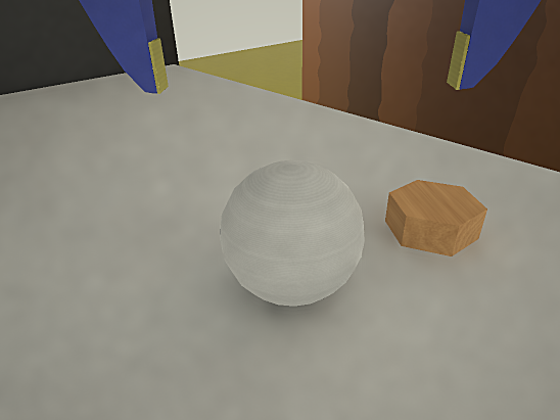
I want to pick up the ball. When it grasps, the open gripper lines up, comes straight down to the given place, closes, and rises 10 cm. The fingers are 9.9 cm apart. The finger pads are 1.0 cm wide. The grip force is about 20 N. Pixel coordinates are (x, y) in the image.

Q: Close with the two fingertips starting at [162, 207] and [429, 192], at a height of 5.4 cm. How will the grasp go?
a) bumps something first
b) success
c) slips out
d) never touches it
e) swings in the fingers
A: c
